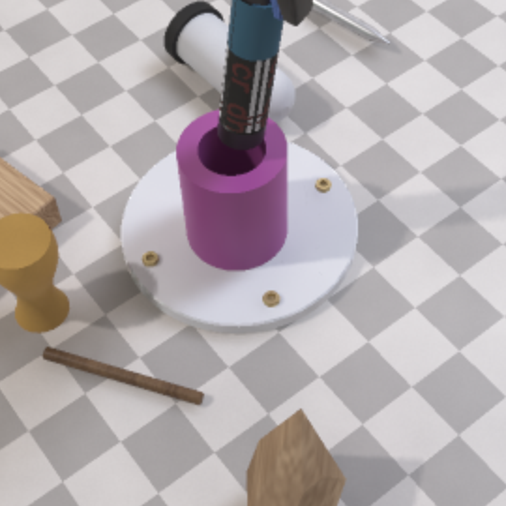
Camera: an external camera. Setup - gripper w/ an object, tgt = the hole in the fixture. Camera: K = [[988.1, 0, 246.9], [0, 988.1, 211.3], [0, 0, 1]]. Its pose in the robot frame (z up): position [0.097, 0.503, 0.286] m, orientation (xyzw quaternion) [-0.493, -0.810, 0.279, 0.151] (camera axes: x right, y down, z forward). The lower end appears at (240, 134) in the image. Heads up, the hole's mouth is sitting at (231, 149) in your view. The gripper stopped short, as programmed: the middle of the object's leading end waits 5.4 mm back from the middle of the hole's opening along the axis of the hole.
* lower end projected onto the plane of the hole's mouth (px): (241, 145)
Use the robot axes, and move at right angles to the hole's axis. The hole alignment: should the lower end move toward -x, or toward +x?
+x
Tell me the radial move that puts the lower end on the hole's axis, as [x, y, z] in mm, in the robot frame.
[2.7, -2.0, 0.0]
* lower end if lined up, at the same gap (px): (231, 137)
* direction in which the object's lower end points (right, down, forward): [-0.10, 0.61, 0.79]
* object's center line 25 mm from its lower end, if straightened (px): (237, 77)
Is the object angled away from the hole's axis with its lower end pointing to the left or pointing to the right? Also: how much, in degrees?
7 degrees left
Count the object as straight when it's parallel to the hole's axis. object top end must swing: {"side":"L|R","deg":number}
{"side":"L","deg":7}
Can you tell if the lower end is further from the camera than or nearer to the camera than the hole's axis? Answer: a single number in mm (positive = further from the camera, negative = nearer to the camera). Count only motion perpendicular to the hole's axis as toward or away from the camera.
1
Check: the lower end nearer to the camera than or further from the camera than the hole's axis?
further
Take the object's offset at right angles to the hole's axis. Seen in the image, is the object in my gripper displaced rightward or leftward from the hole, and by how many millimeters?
Rightward, 3 mm
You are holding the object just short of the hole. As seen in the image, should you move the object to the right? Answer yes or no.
No
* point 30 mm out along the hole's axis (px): (227, 82)
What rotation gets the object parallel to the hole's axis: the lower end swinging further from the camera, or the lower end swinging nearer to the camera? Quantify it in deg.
0 degrees
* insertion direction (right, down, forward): [0.03, 0.60, 0.80]
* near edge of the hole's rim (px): (233, 175)
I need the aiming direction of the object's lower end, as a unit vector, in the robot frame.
[0.07, -0.11, -0.99]
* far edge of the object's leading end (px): (239, 118)
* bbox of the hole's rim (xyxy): [197, 123, 266, 175]
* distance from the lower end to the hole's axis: 3 mm
